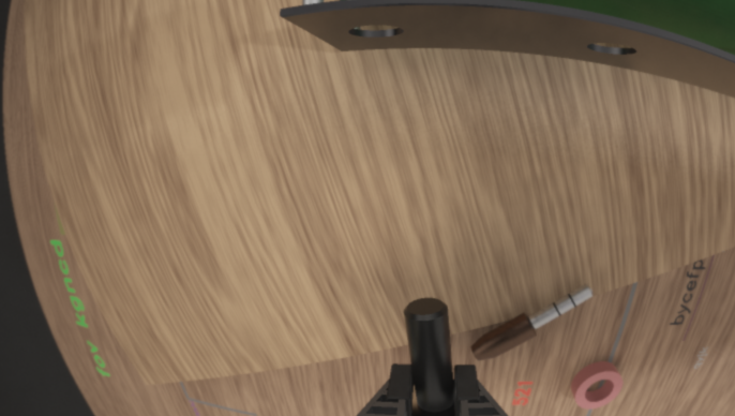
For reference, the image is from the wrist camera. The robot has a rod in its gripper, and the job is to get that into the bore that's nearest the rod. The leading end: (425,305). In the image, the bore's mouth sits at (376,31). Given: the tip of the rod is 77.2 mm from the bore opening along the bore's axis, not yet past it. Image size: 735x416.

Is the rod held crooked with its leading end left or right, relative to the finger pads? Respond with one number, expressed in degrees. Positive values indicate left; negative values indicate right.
5
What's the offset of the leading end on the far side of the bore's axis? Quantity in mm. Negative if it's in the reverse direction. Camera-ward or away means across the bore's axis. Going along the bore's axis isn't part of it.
-6.0
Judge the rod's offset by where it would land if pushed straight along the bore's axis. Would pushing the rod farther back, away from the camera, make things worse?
No
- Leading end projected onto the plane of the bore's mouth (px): (427,26)
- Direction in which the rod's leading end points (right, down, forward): [-0.07, -0.94, -0.33]
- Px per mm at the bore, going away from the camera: 0.9
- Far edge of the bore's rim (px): (377,37)
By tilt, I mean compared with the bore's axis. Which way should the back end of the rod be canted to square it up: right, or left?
It should be canted left.
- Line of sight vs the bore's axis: 77°
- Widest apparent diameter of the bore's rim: 55 px
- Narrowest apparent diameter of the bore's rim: 12 px
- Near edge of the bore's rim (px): (374,25)
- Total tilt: 6°
